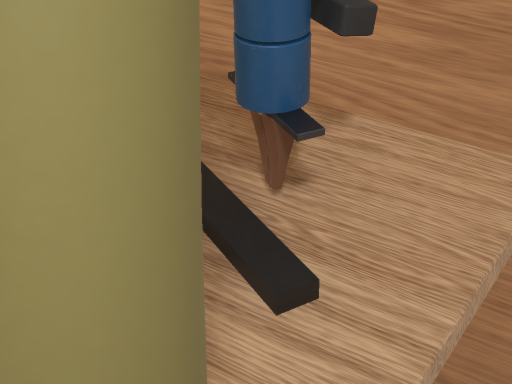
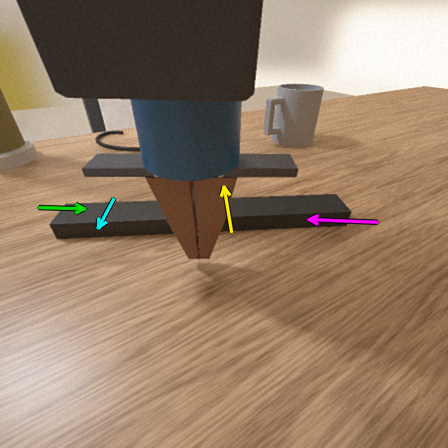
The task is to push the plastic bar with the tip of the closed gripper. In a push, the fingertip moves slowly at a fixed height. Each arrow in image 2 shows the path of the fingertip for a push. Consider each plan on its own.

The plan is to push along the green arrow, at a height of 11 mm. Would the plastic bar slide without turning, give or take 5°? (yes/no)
yes

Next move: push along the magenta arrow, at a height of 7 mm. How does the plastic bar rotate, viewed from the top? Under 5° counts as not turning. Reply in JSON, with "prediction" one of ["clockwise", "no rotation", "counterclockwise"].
{"prediction": "no rotation"}
